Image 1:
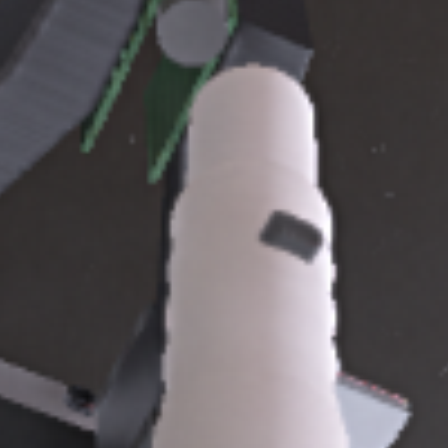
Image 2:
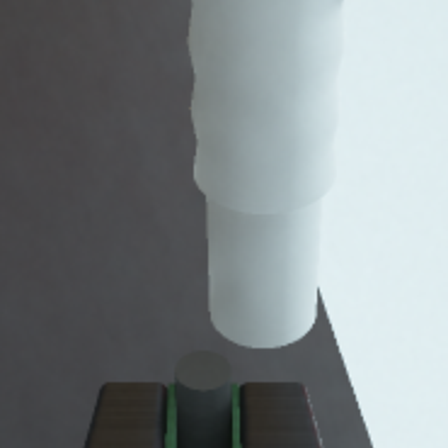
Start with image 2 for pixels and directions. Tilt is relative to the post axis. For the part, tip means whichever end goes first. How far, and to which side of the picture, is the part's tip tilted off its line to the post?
2° to the right

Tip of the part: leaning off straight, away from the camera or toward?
Away

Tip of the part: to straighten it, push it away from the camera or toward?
Toward

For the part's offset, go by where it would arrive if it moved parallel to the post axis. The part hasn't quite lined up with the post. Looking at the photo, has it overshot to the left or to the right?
It has overshot to the right.

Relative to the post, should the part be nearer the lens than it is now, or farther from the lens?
Farther

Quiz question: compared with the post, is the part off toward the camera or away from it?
Toward it

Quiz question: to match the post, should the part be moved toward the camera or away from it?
Away from it
